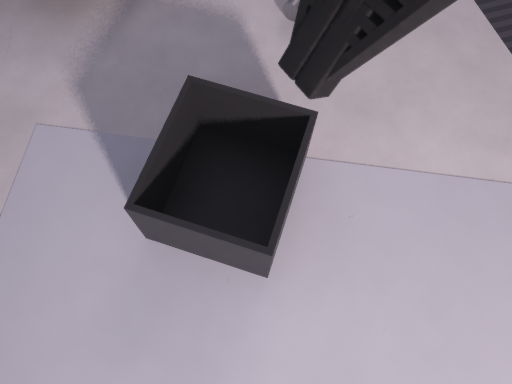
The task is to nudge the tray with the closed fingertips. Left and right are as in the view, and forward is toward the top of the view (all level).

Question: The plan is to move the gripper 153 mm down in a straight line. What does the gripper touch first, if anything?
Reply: The tray
